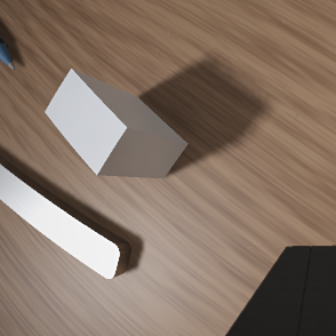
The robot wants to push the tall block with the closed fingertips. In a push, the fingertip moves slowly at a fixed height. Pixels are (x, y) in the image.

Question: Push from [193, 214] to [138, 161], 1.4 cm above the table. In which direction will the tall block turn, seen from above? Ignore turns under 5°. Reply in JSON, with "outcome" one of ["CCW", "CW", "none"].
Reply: {"outcome": "CW"}
